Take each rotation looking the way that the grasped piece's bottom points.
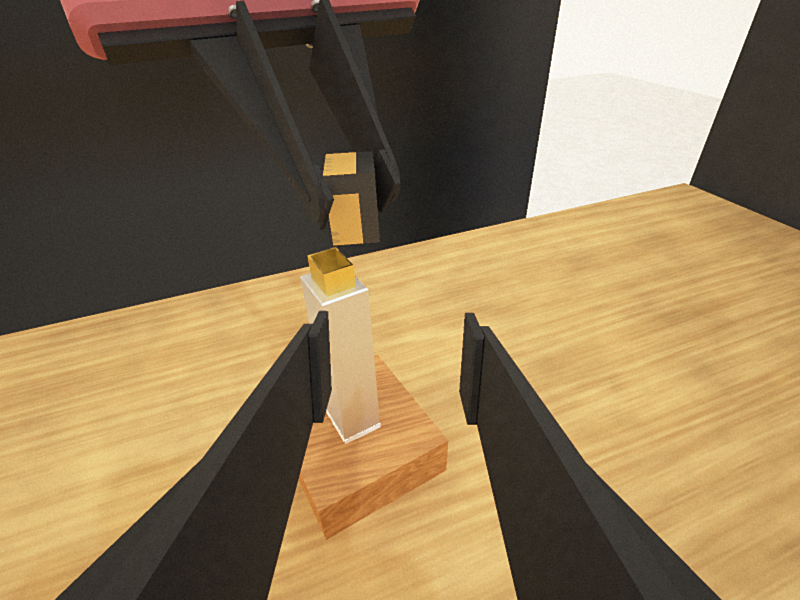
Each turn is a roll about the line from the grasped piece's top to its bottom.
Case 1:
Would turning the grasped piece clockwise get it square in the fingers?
No
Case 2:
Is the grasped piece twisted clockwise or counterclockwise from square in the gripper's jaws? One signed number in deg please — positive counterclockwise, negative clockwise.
-26
